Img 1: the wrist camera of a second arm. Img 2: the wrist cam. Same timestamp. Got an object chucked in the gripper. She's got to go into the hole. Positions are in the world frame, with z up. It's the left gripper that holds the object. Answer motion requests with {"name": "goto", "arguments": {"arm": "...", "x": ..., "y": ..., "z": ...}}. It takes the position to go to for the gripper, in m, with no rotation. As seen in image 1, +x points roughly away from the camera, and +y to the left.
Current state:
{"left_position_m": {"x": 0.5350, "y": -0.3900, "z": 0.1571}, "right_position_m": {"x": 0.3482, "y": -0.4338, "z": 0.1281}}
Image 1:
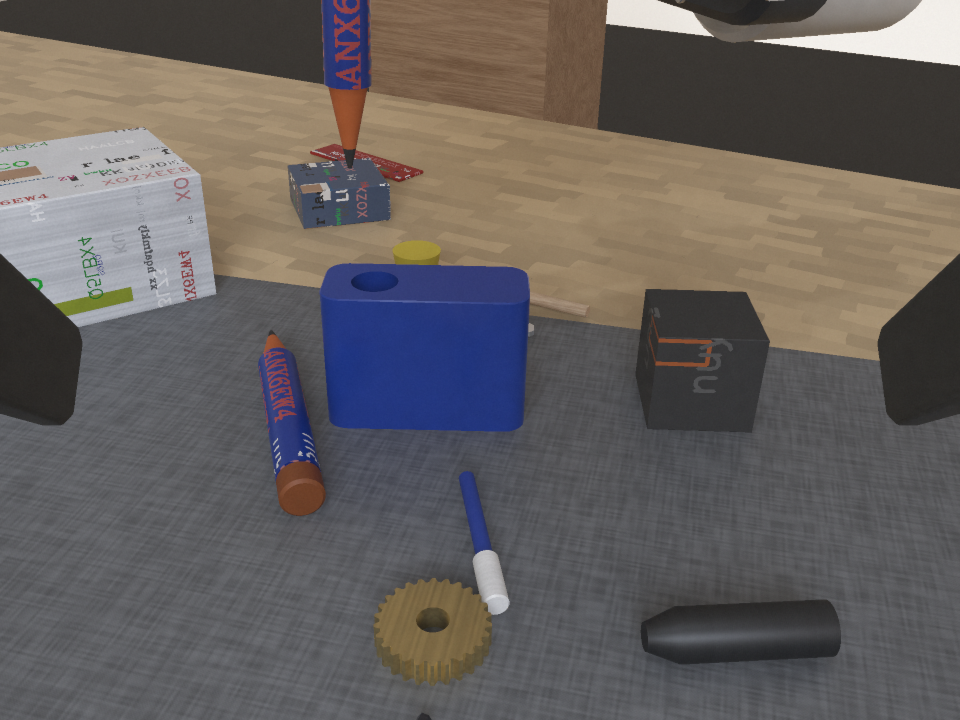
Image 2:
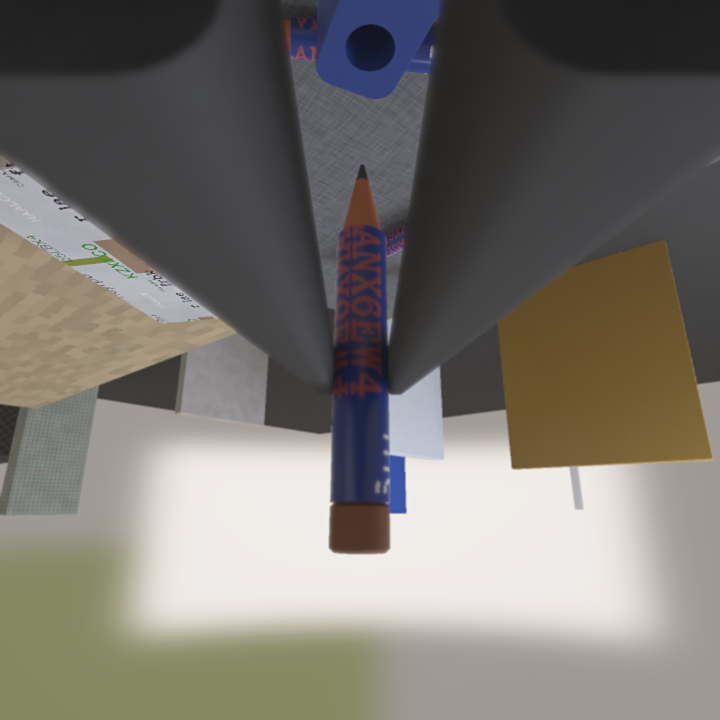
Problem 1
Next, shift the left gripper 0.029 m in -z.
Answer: {"name": "goto", "arguments": {"arm": "left", "x": 0.5350, "y": -0.3900, "z": 0.1281}}

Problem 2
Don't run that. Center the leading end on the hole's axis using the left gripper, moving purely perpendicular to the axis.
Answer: {"name": "goto", "arguments": {"arm": "left", "x": 0.5350, "y": -0.3965, "z": 0.1571}}
